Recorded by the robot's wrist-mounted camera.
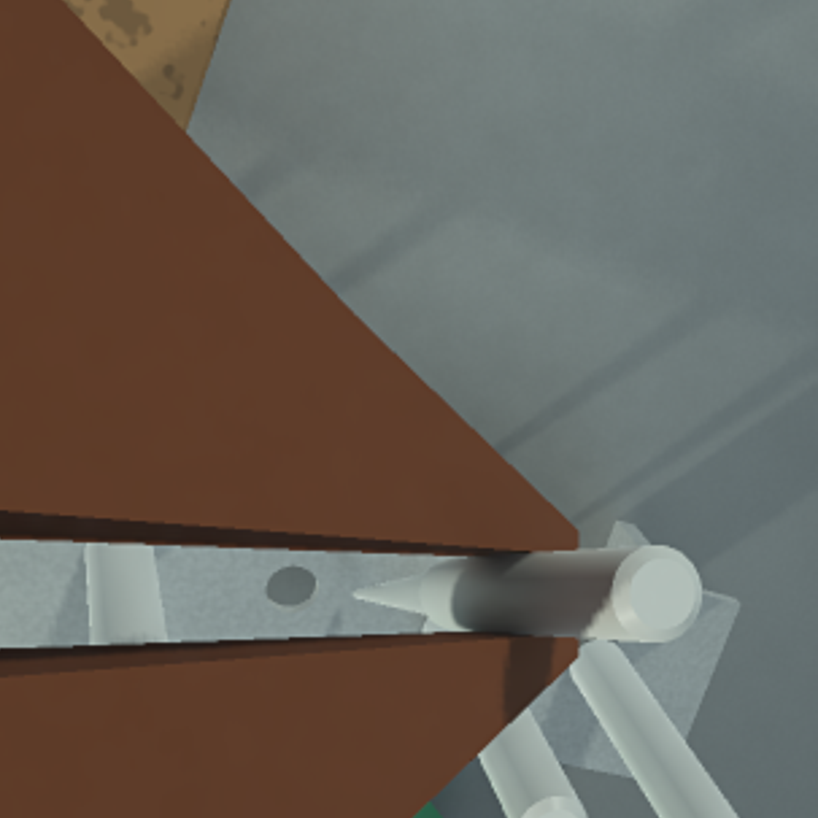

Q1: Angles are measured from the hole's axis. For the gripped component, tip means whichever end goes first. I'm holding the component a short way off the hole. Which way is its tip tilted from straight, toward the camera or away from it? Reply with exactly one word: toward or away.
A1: away
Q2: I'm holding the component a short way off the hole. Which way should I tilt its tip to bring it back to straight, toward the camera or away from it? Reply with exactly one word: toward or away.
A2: toward
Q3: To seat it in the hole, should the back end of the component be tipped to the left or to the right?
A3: left
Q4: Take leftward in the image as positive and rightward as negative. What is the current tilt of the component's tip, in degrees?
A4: 12°
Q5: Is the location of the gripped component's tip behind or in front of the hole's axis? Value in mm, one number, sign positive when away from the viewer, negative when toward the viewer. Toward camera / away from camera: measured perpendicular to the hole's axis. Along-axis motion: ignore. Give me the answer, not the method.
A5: 1.4
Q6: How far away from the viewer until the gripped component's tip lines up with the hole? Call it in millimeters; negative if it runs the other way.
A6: -1.4
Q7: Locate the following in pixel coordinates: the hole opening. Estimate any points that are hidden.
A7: (292, 589)
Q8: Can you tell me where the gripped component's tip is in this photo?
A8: (357, 593)
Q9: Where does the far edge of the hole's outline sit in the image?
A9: (300, 611)
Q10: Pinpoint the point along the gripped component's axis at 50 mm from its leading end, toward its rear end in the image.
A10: (485, 593)
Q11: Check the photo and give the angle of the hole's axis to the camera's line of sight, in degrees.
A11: 23°
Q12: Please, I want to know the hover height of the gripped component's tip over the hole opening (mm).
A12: 4.3 mm
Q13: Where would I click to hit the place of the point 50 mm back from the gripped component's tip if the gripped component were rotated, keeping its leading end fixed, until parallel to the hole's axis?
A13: (437, 787)
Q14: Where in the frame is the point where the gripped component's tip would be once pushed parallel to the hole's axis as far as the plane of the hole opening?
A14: (351, 580)
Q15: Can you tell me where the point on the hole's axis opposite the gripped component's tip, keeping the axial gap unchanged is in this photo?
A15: (296, 602)
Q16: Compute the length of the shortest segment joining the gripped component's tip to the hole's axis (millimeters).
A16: 7.0 mm
